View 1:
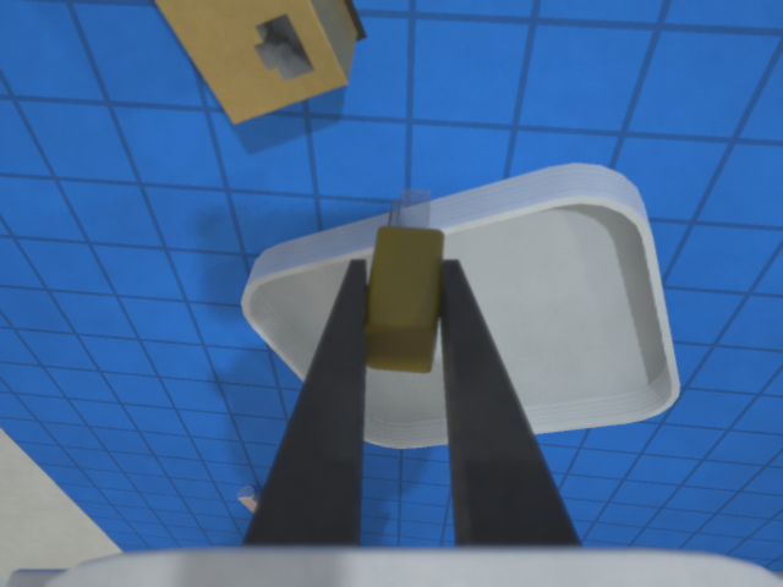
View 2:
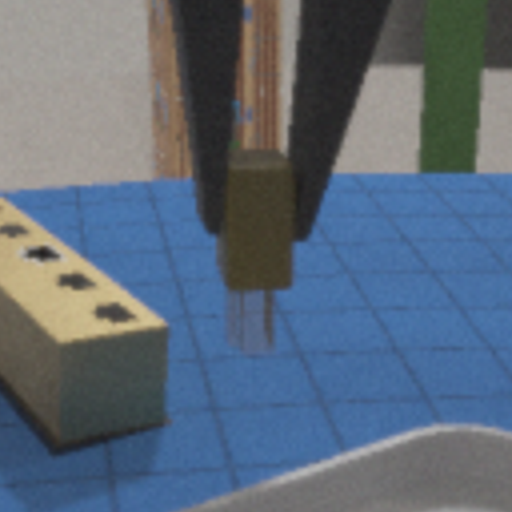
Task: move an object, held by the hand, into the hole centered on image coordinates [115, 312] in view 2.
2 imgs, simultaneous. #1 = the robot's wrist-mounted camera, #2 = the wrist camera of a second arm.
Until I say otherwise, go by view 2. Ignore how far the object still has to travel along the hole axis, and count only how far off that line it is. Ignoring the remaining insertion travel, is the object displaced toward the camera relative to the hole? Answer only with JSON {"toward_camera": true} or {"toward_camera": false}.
{"toward_camera": true}

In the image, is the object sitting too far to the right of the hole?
Yes

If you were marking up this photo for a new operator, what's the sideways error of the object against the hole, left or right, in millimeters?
Right, 31 mm

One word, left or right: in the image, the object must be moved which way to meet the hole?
left

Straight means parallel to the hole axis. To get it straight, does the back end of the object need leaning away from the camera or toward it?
Away from the camera

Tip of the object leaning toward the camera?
No

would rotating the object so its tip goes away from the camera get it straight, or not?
no

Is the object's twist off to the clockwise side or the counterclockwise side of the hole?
clockwise

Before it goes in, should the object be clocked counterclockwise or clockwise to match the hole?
counterclockwise

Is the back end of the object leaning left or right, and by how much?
Left, 3.8°

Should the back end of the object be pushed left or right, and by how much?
Right, 3.8°
